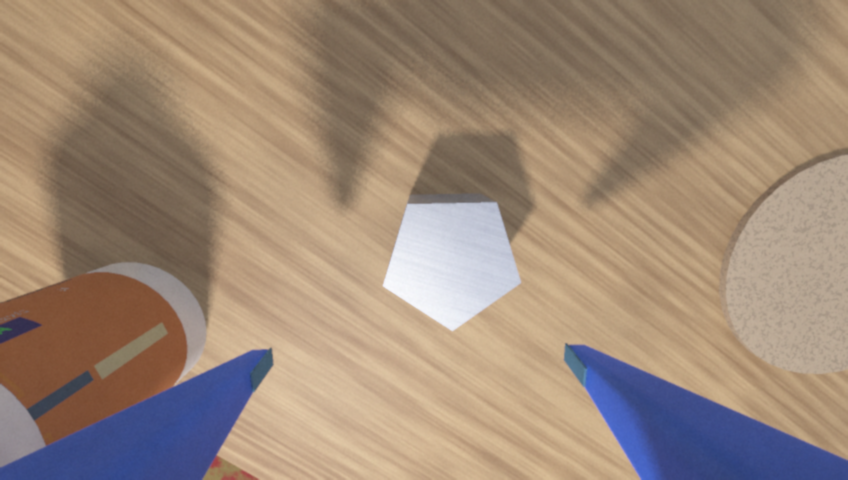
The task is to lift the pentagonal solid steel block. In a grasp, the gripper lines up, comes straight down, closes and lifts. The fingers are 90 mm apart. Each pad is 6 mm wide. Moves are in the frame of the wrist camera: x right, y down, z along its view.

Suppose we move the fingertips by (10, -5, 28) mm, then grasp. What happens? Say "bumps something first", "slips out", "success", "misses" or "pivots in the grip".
slips out

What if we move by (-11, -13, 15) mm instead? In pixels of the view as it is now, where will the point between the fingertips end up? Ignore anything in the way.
(389, 303)

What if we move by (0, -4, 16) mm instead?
(420, 330)
